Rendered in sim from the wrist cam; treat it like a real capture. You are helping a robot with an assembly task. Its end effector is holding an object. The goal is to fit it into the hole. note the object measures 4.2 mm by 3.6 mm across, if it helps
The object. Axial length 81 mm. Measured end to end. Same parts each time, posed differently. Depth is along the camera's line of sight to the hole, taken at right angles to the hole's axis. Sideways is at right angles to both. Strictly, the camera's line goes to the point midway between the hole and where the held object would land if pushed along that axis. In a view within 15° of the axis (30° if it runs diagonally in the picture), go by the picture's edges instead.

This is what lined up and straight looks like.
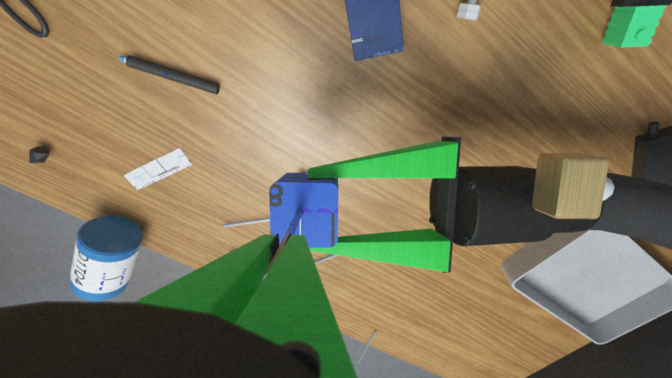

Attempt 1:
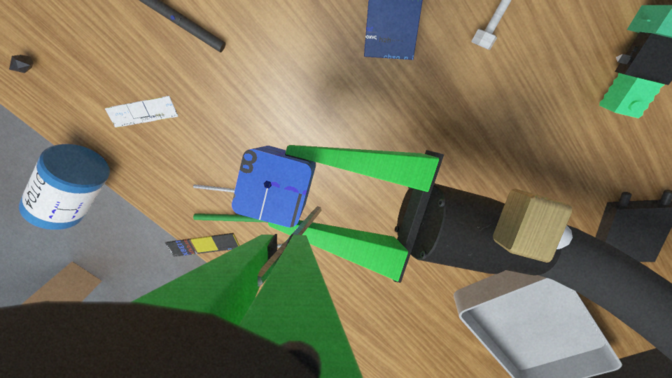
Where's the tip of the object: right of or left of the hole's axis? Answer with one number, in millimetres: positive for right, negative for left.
28.2
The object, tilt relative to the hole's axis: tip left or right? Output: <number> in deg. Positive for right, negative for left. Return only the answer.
10
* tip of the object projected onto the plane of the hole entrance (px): [318, 208]
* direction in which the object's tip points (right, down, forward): [0.18, -0.21, 0.96]
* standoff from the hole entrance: 0.9 mm

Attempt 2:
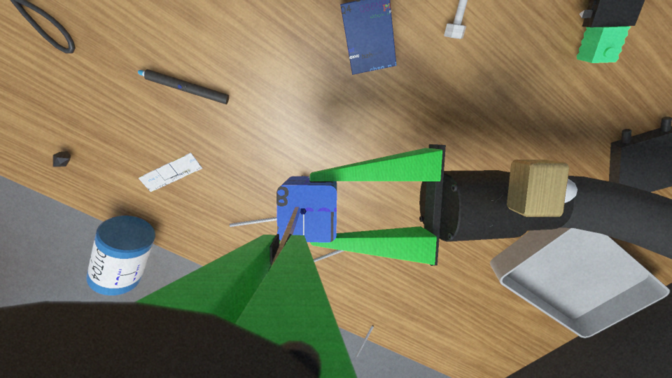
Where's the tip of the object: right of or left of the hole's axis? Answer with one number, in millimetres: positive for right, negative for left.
-0.4
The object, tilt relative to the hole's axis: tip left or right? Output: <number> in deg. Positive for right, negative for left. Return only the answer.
-1
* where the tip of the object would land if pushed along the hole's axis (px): [302, 200]
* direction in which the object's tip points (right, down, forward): [-0.02, -0.20, 0.98]
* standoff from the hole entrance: 25.0 mm

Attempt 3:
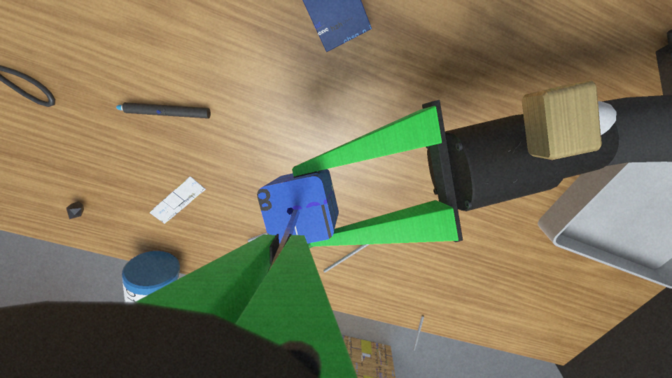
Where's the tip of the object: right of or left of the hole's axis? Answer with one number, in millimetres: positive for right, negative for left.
3.8
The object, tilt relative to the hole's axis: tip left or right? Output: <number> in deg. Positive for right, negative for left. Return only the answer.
-6
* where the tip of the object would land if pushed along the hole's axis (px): [296, 211]
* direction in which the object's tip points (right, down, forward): [-0.04, -0.17, 0.99]
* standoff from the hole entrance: 2.5 mm

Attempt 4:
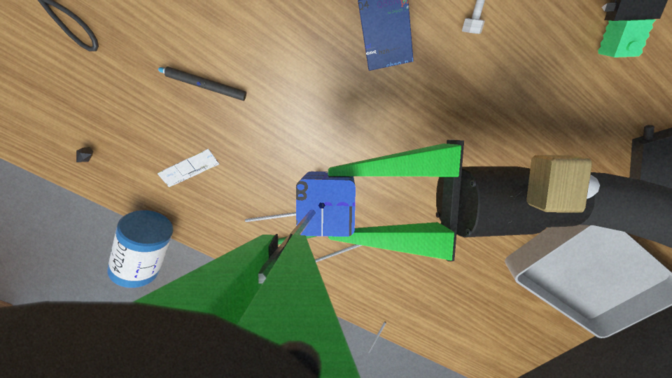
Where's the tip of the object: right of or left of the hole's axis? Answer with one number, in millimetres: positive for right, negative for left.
-3.1
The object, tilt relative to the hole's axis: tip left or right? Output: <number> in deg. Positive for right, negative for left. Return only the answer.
5
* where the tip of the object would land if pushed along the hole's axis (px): [317, 201]
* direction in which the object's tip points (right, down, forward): [0.12, -0.17, 0.98]
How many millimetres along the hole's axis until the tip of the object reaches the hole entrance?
Can't tell exactly from nearly end-on: probably 21 to 43 mm. A look from the side would settle it.

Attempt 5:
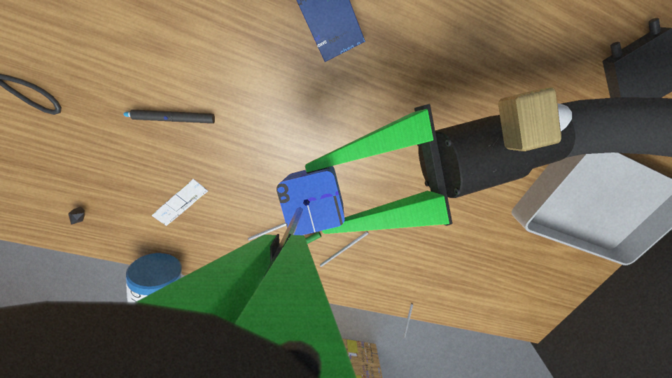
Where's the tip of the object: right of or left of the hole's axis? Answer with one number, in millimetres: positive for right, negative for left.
-0.9
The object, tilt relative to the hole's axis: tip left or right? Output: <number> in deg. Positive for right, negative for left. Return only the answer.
0
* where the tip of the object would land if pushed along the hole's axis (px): [304, 199]
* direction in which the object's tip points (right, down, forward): [0.00, -0.19, 0.98]
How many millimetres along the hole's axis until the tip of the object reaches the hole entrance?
Can't tell exactly from nearly end-on: probably 21 to 43 mm. A look from the side would settle it.

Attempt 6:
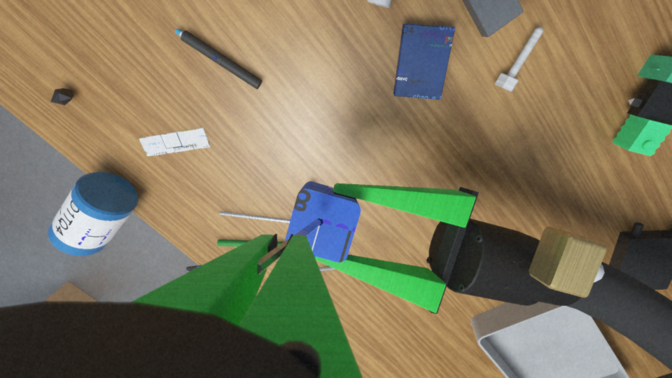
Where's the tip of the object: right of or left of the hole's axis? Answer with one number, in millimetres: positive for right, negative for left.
-0.7
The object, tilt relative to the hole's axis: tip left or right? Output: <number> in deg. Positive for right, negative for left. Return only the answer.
11
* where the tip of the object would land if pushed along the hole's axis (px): [318, 219]
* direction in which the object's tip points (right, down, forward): [0.17, -0.06, 0.98]
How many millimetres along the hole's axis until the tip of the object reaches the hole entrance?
Can't tell exactly from nearly end-on: probably 2 to 22 mm. A look from the side would settle it.

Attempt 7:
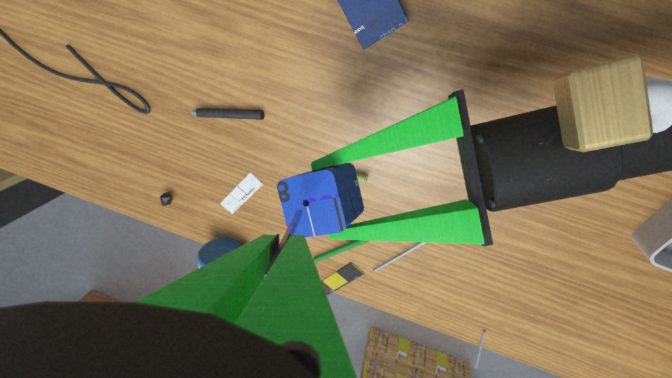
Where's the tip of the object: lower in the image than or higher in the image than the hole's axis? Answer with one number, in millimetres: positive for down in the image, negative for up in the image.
3.0
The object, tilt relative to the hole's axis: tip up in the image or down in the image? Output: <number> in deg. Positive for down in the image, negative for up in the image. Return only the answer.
-9
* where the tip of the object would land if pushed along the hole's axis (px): [308, 207]
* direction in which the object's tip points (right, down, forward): [0.00, -0.17, 0.99]
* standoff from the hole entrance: 12.4 mm
